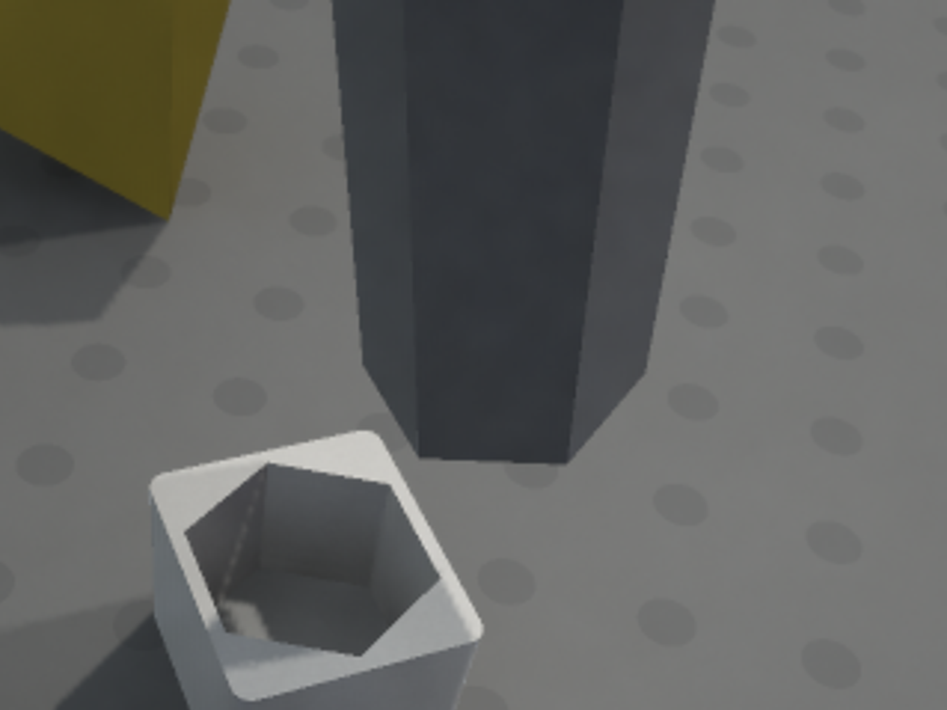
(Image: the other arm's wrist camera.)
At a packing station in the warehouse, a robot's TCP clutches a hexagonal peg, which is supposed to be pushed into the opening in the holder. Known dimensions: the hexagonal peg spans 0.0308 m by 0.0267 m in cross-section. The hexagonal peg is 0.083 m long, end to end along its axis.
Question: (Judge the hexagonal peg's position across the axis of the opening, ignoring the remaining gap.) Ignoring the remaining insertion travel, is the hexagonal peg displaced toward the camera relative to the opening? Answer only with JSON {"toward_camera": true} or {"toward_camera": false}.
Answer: {"toward_camera": false}
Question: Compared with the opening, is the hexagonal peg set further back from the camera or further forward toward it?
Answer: Further back
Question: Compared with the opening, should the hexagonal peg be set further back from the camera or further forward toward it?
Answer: Further forward
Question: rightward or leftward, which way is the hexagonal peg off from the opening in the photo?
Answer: rightward
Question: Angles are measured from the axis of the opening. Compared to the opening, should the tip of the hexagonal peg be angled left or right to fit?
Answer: Left.
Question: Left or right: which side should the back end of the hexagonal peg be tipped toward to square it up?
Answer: Right
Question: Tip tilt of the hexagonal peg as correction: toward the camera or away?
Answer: As correction, the tip should be tilted 5° toward the camera.
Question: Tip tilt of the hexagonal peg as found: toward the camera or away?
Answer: As found, the tip is tilted 5° away from the camera.
